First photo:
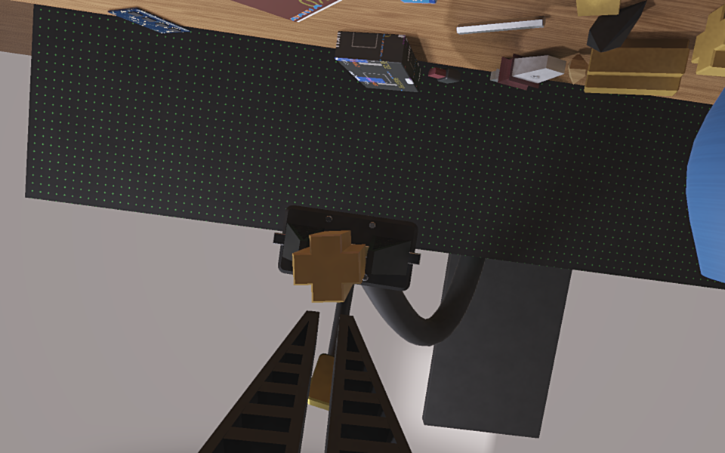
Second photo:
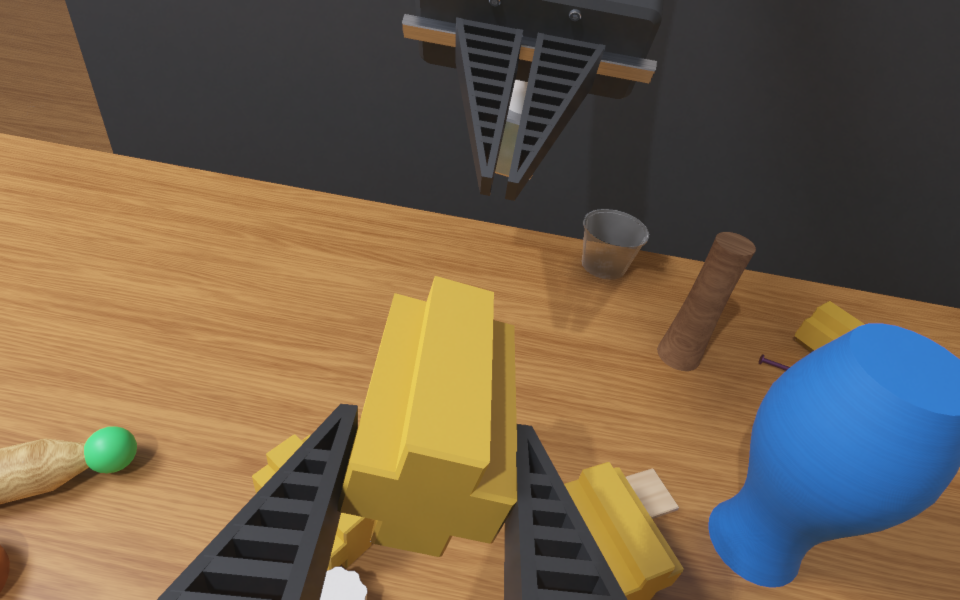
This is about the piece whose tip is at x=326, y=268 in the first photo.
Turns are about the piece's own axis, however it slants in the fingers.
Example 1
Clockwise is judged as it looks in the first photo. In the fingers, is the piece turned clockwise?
no

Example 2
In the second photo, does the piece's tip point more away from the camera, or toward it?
away

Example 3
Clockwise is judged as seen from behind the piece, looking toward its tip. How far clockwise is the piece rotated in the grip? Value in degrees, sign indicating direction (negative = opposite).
+10.0
